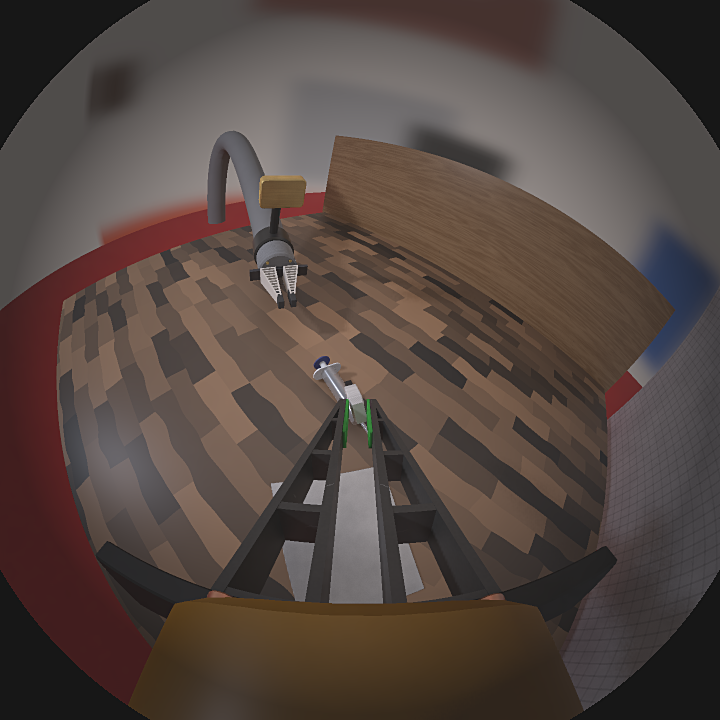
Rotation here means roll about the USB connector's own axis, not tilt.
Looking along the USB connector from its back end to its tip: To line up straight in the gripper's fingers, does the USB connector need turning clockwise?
yes

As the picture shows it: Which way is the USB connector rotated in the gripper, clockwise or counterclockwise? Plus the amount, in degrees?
counterclockwise, 13.9°

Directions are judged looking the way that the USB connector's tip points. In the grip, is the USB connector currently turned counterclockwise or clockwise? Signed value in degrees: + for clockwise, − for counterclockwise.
-13.9

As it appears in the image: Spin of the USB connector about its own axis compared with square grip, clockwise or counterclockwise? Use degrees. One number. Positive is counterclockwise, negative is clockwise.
13.9
